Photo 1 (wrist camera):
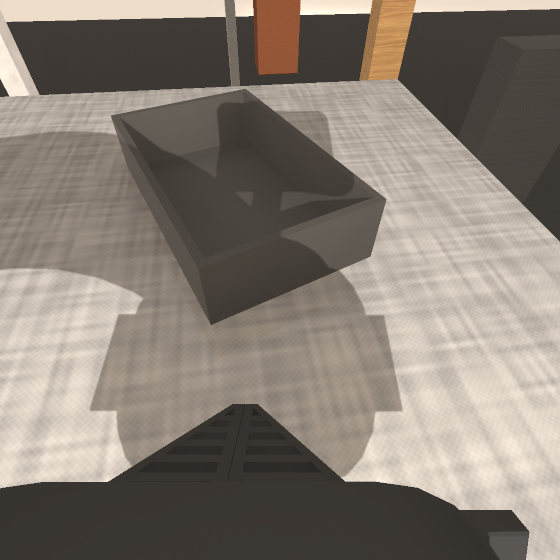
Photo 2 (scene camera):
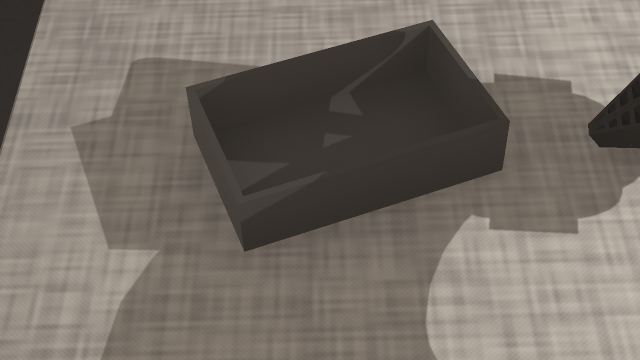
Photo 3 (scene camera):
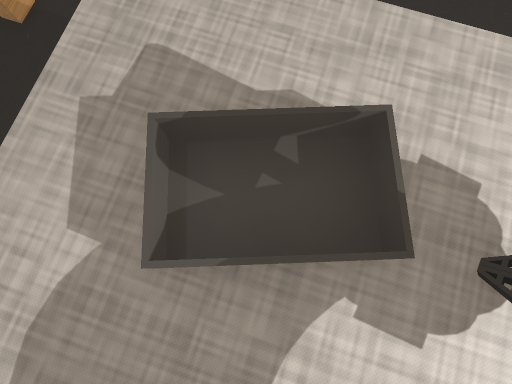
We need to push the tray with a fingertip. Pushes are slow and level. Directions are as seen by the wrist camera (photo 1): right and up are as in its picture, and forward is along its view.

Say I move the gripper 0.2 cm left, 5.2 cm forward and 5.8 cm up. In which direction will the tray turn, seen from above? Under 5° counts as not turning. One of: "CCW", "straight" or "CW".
straight
